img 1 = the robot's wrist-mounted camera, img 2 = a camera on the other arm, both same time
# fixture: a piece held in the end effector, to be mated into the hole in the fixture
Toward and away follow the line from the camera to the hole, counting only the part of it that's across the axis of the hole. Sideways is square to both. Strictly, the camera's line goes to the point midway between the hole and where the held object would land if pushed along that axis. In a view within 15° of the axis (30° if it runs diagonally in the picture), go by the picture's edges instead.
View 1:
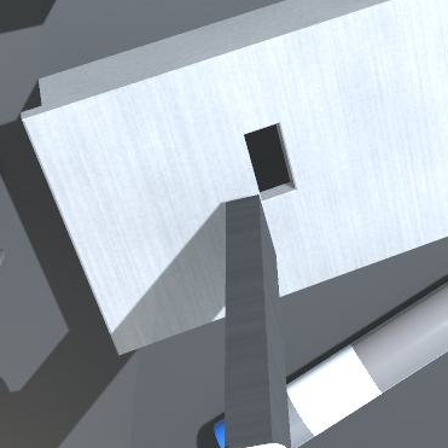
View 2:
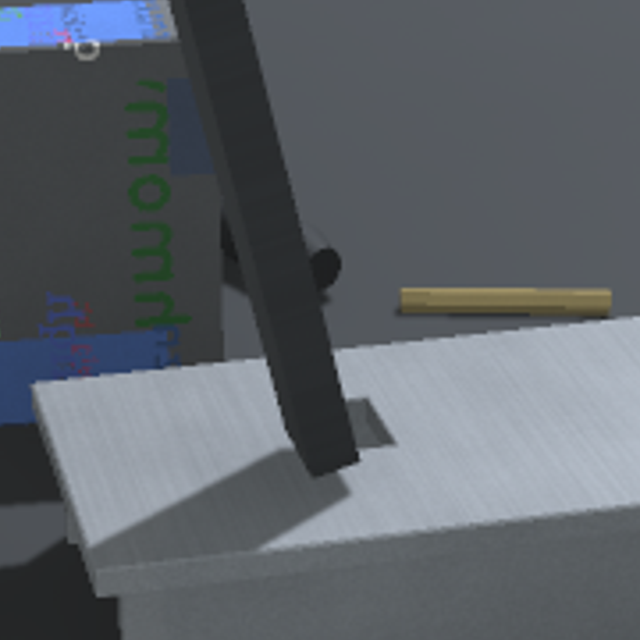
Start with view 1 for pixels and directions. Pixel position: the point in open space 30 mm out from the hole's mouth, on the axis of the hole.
[317, 235]
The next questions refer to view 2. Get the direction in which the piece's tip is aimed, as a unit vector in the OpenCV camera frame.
[0.26, 0.78, 0.58]
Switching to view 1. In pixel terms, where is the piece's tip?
[251, 228]
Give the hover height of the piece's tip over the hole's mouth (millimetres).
3
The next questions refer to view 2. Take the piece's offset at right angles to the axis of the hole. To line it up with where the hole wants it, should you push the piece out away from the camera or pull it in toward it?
Push out
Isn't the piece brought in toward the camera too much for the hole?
Yes
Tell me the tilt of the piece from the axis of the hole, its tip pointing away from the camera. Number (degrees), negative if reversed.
4
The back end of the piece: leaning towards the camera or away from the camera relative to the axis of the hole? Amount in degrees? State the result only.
4° towards
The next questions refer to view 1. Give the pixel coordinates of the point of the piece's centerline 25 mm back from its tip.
[254, 304]
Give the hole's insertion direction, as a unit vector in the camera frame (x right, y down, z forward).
[-0.27, -0.44, 0.86]
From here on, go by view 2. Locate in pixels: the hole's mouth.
[355, 423]
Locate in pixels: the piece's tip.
[322, 446]
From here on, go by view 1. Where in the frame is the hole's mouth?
[270, 163]
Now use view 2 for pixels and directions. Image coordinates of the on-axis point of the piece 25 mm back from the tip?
[278, 278]
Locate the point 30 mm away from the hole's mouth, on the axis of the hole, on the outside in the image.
[358, 215]
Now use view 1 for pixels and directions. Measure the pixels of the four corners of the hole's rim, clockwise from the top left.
[244, 135], [279, 123], [295, 190], [262, 201]
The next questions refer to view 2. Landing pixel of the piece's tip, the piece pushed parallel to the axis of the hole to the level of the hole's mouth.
[322, 465]
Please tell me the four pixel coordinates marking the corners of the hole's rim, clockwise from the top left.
[316, 402], [366, 396], [396, 444], [344, 450]
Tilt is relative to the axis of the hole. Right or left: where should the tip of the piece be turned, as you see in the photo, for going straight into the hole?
left
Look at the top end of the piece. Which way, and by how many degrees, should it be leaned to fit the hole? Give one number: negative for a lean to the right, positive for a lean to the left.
-13°
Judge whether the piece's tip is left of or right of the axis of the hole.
Left
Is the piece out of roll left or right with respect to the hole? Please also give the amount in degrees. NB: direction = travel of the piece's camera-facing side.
1° right
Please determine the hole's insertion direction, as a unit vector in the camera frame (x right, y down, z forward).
[0.03, 0.83, 0.56]
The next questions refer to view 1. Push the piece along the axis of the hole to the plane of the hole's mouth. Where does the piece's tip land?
[248, 222]
